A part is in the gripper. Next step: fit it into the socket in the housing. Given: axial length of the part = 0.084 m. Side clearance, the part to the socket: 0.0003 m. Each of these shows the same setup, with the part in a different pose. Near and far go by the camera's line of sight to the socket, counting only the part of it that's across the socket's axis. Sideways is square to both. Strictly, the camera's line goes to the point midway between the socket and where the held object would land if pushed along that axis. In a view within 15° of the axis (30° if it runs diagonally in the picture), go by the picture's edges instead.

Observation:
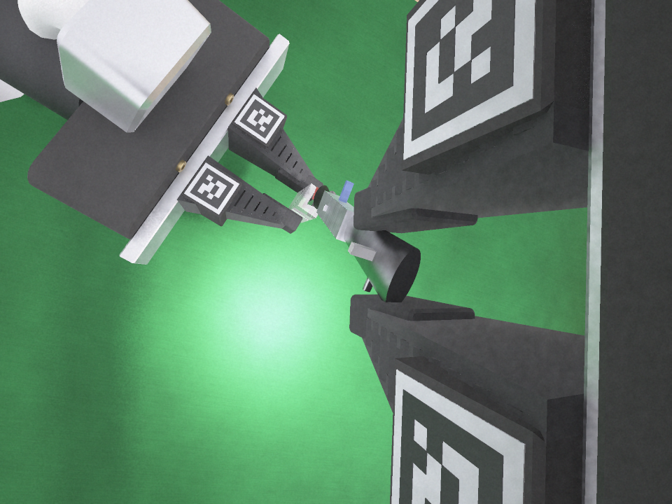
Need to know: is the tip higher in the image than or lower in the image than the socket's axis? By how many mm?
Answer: Higher, 2 mm
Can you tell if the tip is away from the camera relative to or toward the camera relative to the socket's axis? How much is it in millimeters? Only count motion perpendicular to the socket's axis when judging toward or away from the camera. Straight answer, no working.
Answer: Toward, 1 mm
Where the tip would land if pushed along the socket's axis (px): [309, 197]
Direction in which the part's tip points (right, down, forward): [-0.21, -0.32, 0.92]

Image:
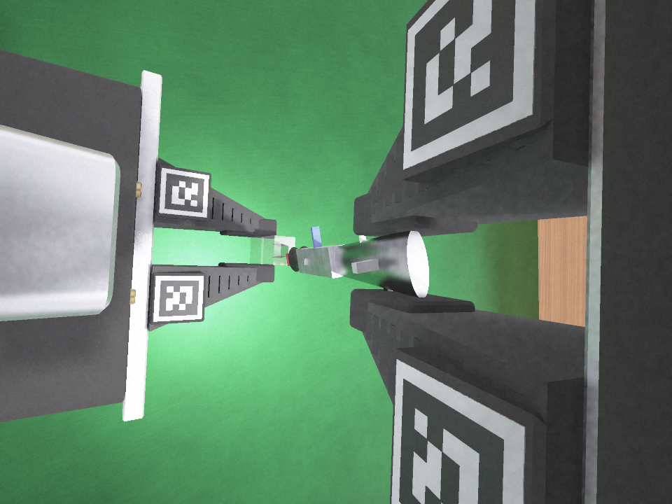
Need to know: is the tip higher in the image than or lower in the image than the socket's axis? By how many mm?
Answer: Lower, 3 mm
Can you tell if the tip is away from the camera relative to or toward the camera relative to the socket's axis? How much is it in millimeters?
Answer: Away, 2 mm
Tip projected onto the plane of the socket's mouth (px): [288, 259]
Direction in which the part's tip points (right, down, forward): [-0.37, 0.01, 0.93]

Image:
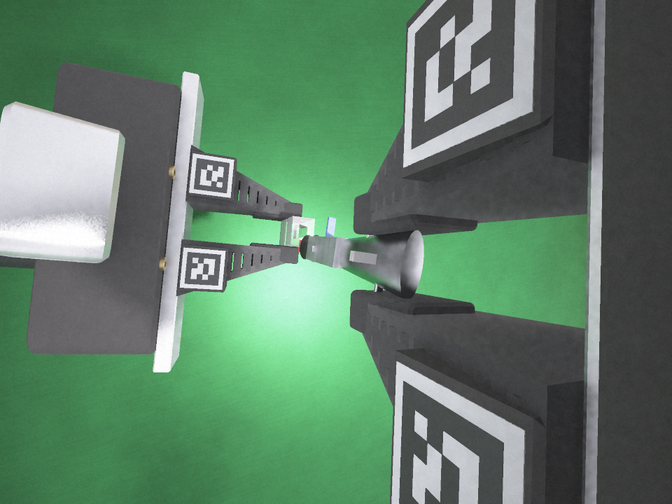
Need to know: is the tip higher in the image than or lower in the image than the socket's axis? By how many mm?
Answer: Lower, 6 mm
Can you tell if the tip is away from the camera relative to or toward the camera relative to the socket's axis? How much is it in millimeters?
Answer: Toward, 2 mm
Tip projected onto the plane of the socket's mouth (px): [301, 246]
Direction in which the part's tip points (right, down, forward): [-0.30, -0.05, 0.95]

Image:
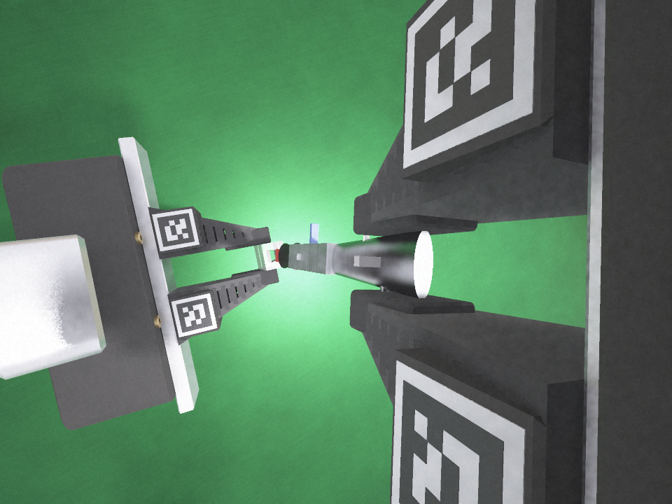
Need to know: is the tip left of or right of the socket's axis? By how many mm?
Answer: Left, 1 mm
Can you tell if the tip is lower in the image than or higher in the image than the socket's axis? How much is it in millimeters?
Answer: 0 mm
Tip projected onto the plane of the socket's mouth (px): [271, 255]
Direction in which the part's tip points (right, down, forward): [-0.43, -0.01, 0.90]

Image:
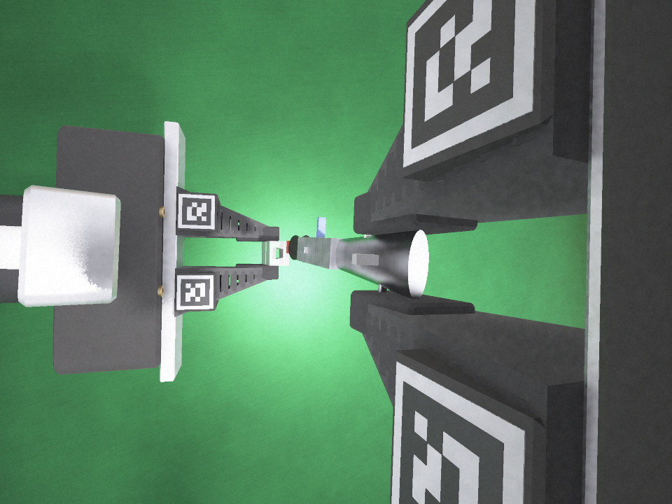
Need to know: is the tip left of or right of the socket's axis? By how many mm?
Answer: Left, 1 mm
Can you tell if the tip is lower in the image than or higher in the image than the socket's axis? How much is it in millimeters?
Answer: Higher, 3 mm
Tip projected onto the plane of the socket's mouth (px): [276, 247]
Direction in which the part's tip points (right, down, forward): [-0.37, -0.05, 0.93]

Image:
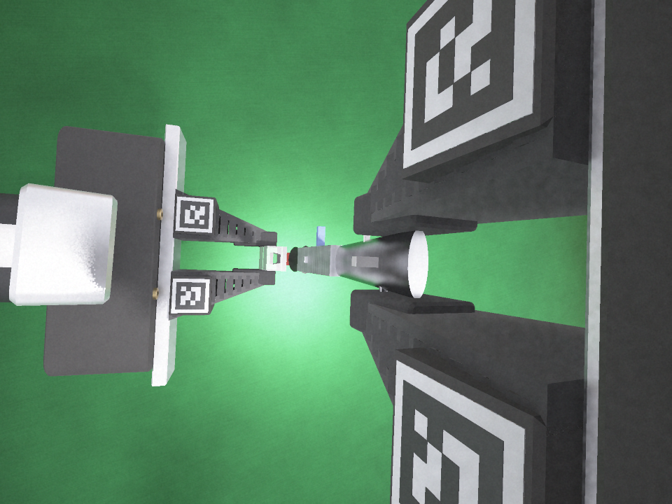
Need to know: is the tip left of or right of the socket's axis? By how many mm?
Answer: 0 mm
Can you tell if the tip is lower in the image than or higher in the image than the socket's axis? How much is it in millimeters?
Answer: 0 mm
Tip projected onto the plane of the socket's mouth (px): [276, 258]
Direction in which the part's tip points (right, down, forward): [-0.37, 0.01, 0.93]

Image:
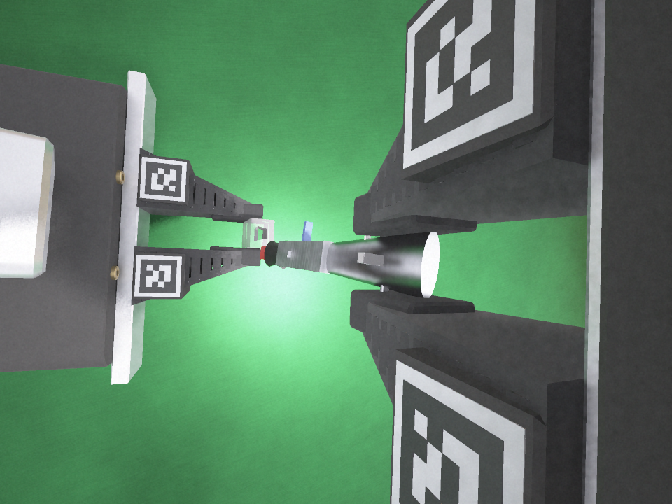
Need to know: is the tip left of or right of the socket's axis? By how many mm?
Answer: 0 mm
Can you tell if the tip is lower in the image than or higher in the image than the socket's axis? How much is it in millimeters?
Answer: Lower, 8 mm
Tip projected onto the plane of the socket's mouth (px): [261, 253]
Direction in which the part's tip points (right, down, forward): [-0.50, -0.02, 0.86]

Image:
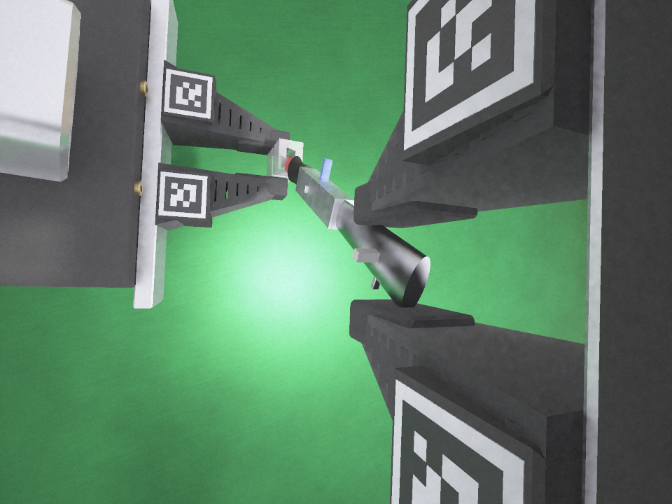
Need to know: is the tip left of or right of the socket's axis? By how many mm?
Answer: Left, 1 mm
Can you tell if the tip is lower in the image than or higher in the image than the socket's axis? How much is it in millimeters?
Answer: Lower, 3 mm
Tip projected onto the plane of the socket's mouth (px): [288, 164]
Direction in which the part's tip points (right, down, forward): [-0.36, -0.45, 0.82]
